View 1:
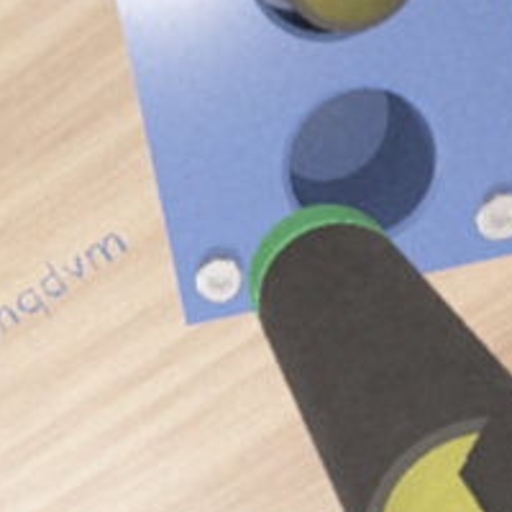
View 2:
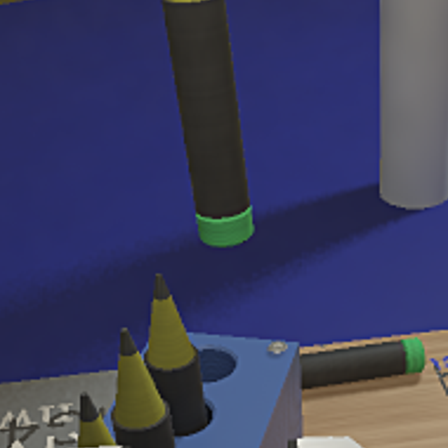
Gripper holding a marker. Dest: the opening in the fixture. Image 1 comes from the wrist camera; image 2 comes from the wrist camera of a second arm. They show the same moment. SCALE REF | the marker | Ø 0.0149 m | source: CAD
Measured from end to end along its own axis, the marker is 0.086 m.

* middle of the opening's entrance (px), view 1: [363, 164]
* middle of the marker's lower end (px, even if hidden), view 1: [320, 276]
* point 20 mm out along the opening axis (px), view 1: [387, 195]
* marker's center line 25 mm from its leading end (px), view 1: [369, 352]
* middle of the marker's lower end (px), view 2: [226, 236]
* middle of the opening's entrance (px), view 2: [205, 363]
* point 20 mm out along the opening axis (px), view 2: [198, 306]
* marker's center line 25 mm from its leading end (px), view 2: [214, 146]
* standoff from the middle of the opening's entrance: 42.5 mm
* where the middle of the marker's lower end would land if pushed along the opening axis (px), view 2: [239, 363]
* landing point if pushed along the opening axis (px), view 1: [283, 195]
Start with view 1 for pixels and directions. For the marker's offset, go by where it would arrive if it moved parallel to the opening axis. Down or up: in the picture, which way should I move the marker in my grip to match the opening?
up
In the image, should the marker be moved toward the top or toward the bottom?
Top
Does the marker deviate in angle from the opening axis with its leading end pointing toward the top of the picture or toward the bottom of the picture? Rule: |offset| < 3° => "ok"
ok
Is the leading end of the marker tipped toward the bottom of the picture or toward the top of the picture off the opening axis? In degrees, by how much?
up, 0.8°
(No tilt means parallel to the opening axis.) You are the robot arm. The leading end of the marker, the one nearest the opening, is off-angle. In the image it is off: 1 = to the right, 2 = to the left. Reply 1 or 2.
2
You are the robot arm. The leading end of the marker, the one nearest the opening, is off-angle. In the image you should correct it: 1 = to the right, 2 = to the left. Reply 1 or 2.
1
